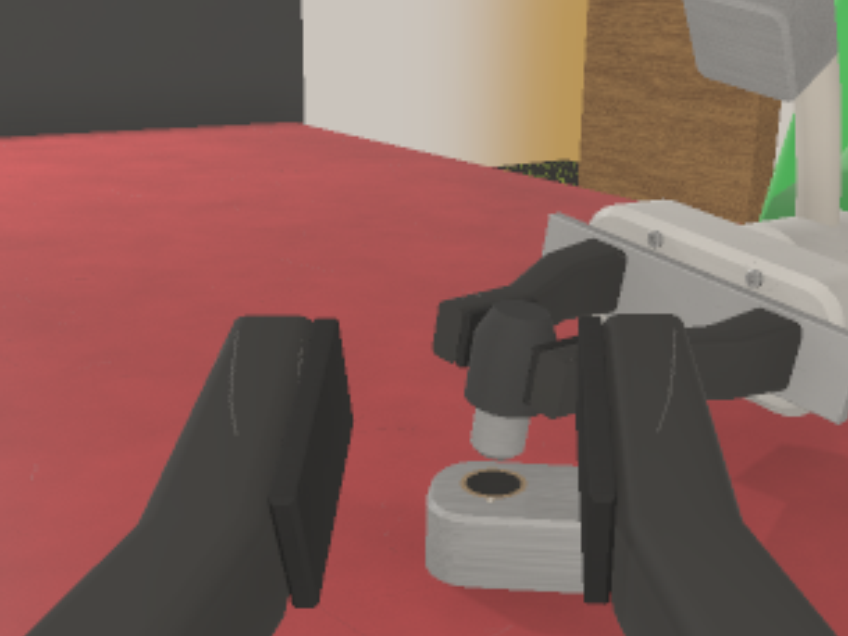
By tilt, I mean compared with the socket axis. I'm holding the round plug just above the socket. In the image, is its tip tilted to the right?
No
